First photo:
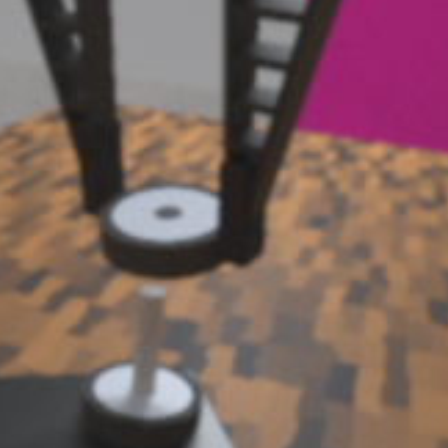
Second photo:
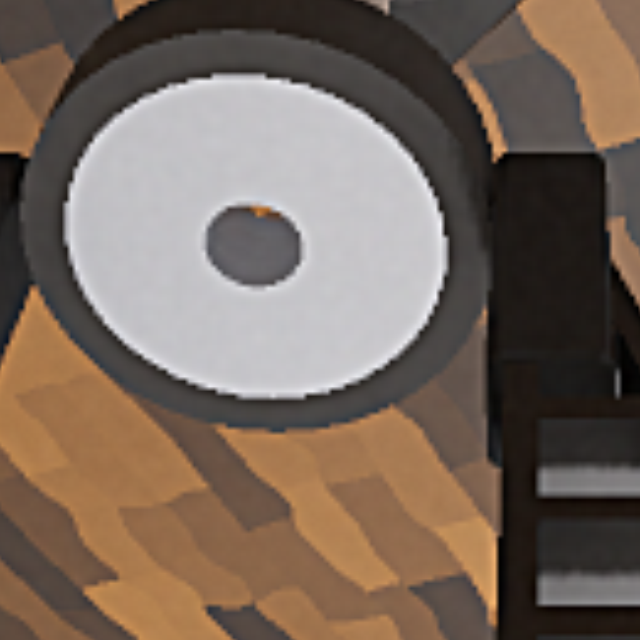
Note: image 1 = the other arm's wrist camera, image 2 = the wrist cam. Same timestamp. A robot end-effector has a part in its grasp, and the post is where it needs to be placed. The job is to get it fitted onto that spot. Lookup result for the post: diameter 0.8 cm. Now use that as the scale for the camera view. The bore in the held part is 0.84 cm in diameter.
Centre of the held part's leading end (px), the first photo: (169,245)
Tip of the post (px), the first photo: (153,291)
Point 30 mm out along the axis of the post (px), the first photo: (163,197)
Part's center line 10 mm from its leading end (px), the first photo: (168,215)
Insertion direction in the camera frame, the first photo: [-0.09, 0.88, 0.47]
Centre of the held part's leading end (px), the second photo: (270,178)
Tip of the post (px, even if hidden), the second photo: (339,65)
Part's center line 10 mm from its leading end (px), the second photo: (254,240)
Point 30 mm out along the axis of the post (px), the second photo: (305,294)
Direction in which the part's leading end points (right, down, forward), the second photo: [0.00, -0.53, 0.85]
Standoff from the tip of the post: 16.5 mm
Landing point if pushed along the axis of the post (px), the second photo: (292,60)
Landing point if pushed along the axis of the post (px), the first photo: (163,296)

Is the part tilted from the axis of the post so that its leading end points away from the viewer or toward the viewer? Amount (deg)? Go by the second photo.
11 deg away

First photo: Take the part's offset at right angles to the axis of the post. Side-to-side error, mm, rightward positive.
3.3 mm

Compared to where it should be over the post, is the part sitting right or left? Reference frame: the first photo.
right
